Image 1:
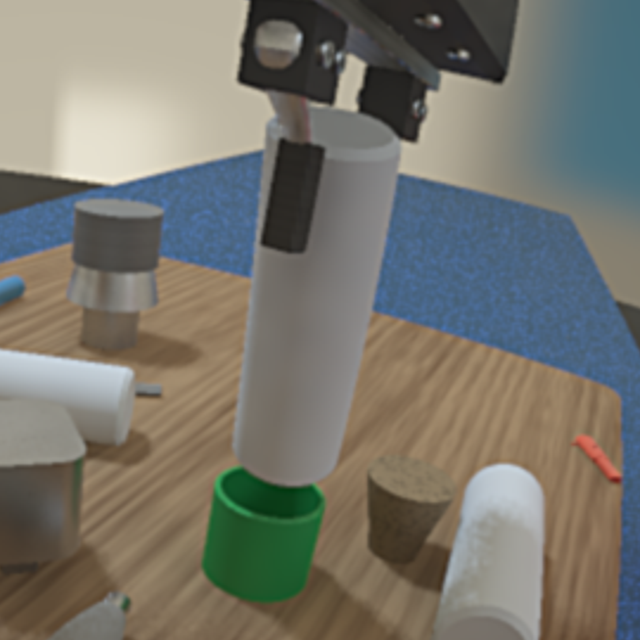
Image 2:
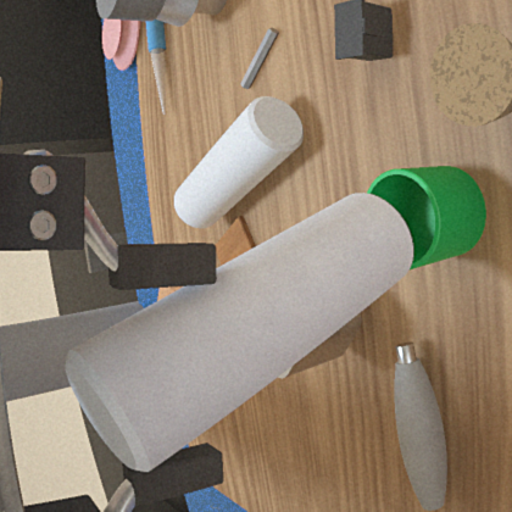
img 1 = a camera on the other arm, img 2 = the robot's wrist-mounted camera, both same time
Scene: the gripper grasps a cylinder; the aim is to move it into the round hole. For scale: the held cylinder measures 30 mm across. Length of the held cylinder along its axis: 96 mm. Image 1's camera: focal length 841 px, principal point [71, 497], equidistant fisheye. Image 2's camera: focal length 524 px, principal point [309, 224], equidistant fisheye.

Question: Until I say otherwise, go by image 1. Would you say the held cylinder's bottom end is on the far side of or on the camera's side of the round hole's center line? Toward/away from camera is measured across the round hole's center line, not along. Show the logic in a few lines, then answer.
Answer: Image 1: leading end at [284, 453], round hole at [270, 491]
Image 2: leading end at [374, 236], round hole at [398, 220]
Let g be the gap along the axis, d the offset away from image 1's camera, and s the offset to the right in image 1
s ≈ 1.8 mm
In image 1 it looks 11.3 mm out along the axis: 0.88 g + 0.48 d = 11.3
In image 2 it looks 3.8 mm across the axis (down is positive): -0.98 d - 0.2 s = 3.8
Solving: g = 15.2 mm, d = -4.2 mm
Answer: camera's side
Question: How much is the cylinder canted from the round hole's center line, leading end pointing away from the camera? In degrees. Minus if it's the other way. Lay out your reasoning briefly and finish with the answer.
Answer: If it were straight, the cylinder would be seen about 64° from end-on
It's seen about 48° from end-on
Its tail end leans 64 - 48 = 16° towards the camera, so its leading end points away from the camera
Answer: 16
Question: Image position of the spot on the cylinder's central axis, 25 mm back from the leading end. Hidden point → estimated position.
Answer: [297, 382]
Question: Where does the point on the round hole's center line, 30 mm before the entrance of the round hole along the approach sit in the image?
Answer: [288, 398]
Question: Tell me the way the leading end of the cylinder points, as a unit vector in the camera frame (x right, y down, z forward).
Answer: [0.04, 0.70, 0.72]
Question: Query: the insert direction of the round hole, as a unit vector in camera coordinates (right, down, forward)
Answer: [-0.06, 0.86, 0.51]
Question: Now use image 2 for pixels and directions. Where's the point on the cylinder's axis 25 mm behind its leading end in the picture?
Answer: [322, 272]
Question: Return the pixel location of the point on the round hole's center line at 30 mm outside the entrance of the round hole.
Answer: [331, 231]
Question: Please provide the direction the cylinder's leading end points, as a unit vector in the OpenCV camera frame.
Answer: [0.66, -0.37, 0.65]
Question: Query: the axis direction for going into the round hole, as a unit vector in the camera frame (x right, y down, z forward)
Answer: [0.76, -0.12, 0.63]
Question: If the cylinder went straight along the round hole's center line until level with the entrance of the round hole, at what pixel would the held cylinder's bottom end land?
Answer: [406, 230]
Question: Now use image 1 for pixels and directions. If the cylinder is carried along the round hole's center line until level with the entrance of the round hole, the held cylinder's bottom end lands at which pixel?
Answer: [275, 499]
